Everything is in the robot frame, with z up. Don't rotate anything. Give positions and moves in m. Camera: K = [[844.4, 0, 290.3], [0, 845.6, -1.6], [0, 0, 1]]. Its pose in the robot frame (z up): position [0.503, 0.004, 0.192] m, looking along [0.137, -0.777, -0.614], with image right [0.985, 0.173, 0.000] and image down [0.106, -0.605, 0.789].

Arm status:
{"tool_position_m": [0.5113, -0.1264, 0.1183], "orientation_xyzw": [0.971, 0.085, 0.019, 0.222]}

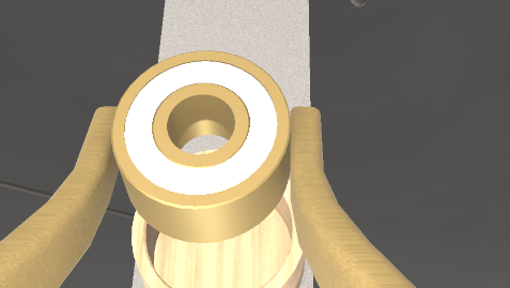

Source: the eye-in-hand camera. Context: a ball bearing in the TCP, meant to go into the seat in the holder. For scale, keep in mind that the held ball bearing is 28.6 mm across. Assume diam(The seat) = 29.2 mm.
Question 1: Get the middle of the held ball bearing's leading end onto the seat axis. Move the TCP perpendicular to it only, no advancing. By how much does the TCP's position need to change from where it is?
[0.0000, 0.0000, -0.0002]
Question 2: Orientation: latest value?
[0.971, 0.085, 0.019, 0.222]
